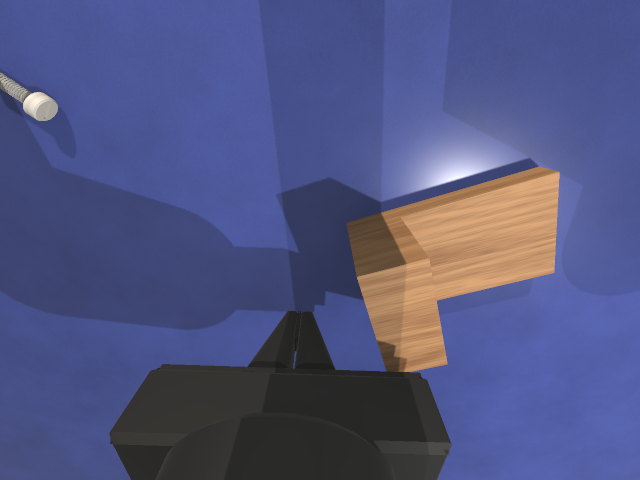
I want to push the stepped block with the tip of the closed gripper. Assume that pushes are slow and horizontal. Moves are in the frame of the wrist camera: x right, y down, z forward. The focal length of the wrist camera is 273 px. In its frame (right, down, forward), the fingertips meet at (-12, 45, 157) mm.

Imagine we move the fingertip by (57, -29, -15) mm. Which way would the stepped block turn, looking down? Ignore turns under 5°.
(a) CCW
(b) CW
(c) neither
c

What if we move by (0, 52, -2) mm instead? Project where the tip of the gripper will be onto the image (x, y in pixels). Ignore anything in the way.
(299, 411)
